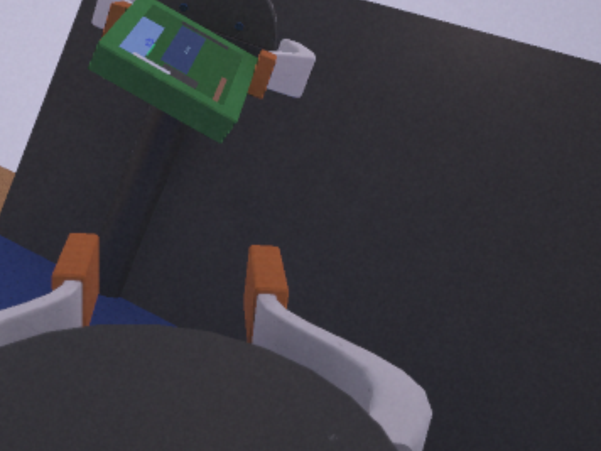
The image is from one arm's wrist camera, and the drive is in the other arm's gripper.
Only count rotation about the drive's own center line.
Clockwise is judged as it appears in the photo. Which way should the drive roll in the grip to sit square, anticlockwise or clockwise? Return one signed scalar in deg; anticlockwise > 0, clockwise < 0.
12.0

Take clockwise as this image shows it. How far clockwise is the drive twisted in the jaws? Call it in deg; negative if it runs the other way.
12.0

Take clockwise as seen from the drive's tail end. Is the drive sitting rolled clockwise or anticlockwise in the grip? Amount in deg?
Anticlockwise, 12.0°

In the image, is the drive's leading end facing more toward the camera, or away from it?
Toward
